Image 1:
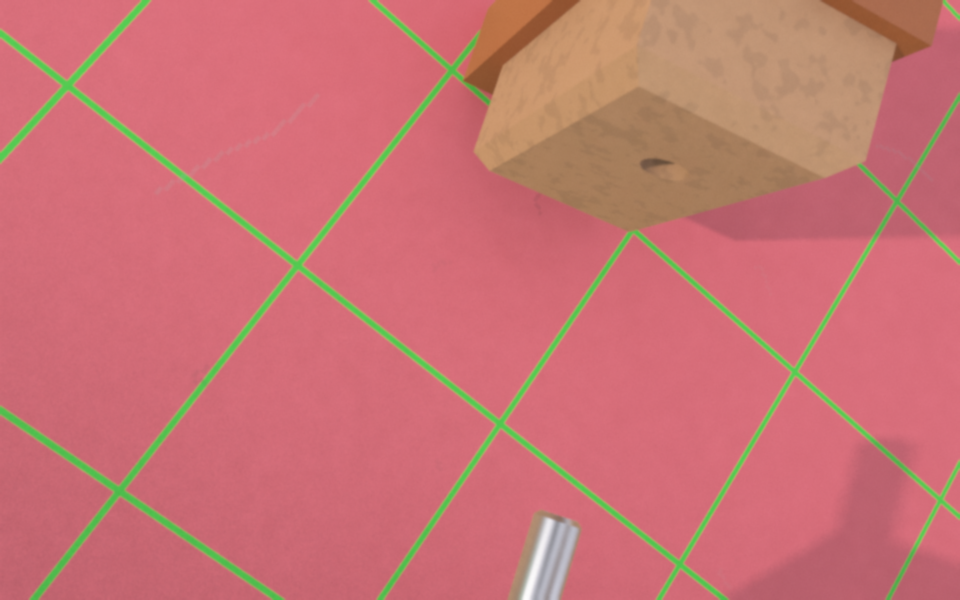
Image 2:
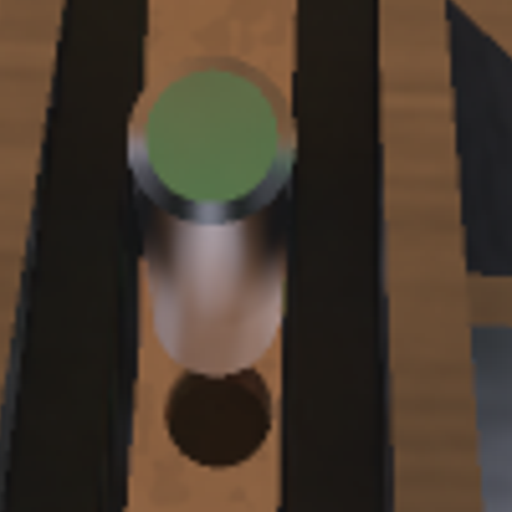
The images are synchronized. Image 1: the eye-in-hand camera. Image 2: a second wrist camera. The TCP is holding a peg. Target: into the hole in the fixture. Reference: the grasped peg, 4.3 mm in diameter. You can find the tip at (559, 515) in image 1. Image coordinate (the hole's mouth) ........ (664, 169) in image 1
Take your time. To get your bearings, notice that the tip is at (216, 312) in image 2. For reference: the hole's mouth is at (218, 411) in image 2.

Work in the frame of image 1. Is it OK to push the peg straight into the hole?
Yes. It's lined up and straight, so slide it straight in.
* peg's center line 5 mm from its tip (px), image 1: (542, 573)
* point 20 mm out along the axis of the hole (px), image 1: (601, 376)
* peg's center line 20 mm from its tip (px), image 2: (214, 221)
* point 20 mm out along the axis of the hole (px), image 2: (217, 354)
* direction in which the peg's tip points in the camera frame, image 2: [-0.02, 0.37, 0.93]
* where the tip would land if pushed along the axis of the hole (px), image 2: (218, 412)
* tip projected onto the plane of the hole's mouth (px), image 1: (664, 169)
